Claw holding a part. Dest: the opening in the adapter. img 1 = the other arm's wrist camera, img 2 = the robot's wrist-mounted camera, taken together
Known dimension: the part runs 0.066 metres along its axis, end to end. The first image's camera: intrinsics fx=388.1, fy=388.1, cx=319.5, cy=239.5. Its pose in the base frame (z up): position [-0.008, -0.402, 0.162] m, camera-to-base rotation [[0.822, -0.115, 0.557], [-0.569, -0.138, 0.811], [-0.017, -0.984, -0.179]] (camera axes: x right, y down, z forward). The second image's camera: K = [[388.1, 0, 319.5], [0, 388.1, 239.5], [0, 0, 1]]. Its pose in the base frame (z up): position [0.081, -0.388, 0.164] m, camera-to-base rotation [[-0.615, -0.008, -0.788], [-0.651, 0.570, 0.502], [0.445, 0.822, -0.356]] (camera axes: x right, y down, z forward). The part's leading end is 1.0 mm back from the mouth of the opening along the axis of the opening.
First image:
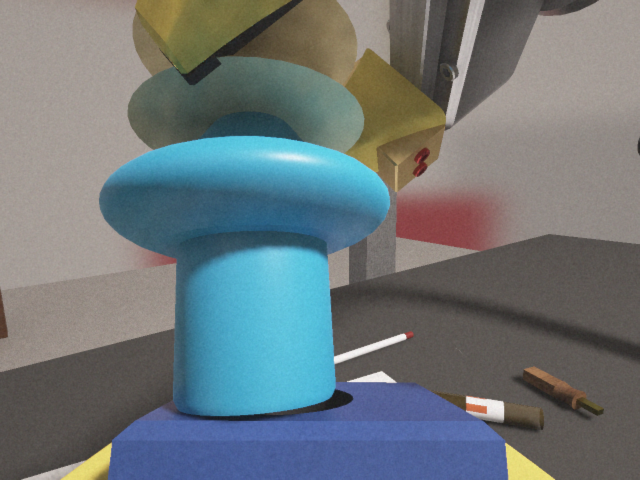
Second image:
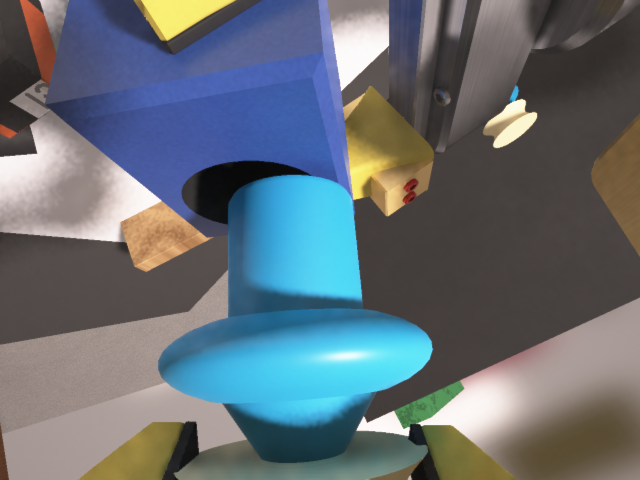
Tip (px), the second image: (290, 202)
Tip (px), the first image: (257, 398)
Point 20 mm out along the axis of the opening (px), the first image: (275, 290)
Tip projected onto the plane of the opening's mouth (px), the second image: (290, 198)
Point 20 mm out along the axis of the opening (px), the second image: (256, 287)
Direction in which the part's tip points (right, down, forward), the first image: [0.06, 0.97, -0.22]
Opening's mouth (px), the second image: (255, 199)

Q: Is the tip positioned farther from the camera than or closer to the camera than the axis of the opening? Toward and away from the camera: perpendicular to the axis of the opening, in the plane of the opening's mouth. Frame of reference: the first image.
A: Closer

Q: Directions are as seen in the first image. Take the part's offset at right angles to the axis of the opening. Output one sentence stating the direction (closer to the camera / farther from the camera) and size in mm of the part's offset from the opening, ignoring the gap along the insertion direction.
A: The part is 7.4 mm closer to the camera.
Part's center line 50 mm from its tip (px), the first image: (252, 131)
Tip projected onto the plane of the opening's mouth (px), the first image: (257, 404)

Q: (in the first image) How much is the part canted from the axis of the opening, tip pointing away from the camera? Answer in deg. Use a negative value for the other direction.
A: -1
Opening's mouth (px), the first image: (271, 396)
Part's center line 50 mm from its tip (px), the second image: (303, 454)

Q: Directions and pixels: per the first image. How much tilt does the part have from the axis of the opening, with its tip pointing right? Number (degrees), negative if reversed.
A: 3

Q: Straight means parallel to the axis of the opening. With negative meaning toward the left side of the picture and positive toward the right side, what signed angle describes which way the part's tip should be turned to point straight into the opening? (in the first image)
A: -3°

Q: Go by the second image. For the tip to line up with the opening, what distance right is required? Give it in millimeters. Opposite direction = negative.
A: -7.8

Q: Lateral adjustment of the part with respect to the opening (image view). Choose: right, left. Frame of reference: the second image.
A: Left
